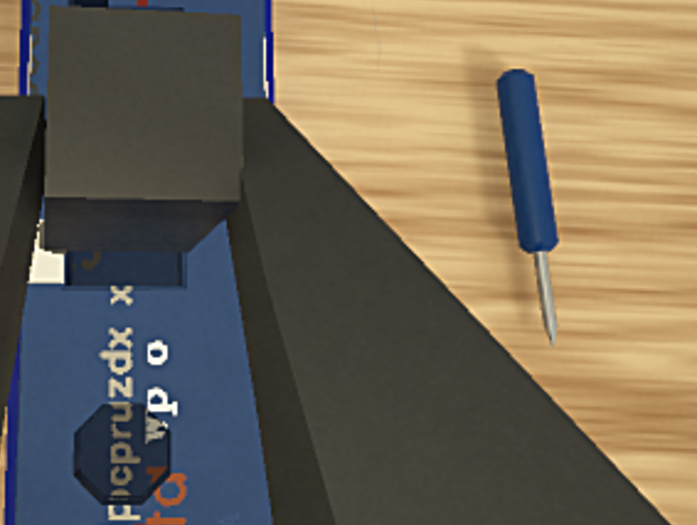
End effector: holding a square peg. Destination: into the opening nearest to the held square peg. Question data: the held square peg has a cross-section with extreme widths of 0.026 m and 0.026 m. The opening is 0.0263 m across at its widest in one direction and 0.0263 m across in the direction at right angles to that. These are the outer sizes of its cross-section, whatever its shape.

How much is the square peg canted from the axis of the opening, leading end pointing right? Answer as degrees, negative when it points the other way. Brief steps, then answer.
Leading end at (117,180)
50 mm back along its center line: (145,105)
If it were straight, that would be at (111,98)
The difference has a component of 34.2 px right
At about 7.51 px/mm, that's 34.2 / 7.51 = 4.6 mm
Its top leans asin(4.6 / 50) = 5° that way, so its leading end points left
Final answer: -5
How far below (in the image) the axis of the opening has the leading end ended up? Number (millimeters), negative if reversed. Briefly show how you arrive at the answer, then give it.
Leading end at (117,180), opening at (124,227)
Gap along the axis ≈ 47.0 mm
Pushed straight in, it lands at (121,225)
Its miss has a component of 2.4 px up in the image
Scale that way ≈ 4.34 px/mm
Offset = 2.4 / 4.34 = 0.6 mm
Final answer: -0.6
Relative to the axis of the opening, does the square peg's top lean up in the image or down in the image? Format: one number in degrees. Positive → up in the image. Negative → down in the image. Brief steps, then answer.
Leading end at (117,180)
50 mm back along its center line: (145,105)
If it were straight, that would be at (111,98)
The difference has a component of 5.4 px down in the image
At about 7.18 px/mm, that's 5.4 / 7.18 = 0.8 mm
Its top leans asin(0.8 / 50) = 1° that way, so its leading end points up in the image
Final answer: -1
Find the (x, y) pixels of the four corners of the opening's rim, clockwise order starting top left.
(67,171), (181,171), (182,285), (64,285)
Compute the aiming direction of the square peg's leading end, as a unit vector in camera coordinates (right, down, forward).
[-0.15, 0.21, 0.97]
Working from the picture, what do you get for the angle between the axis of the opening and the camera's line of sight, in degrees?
10
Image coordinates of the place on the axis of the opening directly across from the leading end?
(121,183)
